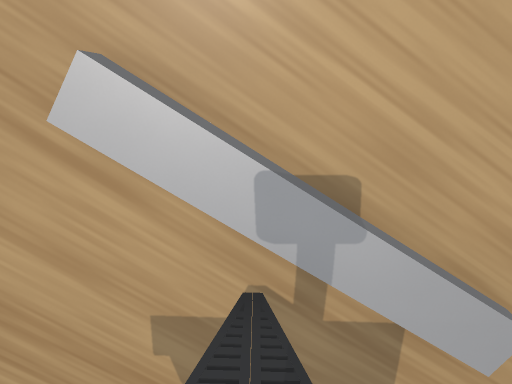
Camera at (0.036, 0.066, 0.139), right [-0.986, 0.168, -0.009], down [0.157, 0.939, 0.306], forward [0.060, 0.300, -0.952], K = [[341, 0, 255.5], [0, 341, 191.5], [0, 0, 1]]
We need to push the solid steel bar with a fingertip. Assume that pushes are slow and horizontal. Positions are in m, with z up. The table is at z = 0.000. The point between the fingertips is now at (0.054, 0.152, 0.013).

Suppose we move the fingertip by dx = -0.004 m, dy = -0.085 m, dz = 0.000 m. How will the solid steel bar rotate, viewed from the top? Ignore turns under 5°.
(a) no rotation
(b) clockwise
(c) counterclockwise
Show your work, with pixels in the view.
The push goes from (252, 297) to (221, 91).
In the view, it goes mostly up.
The center of mass is at (310, 228). Projected to the push's height, it's at (312, 233).
The push's line passes left of the center of mass.
Pushing up, left of the center of mass, turns it clockwise.
Answer: b
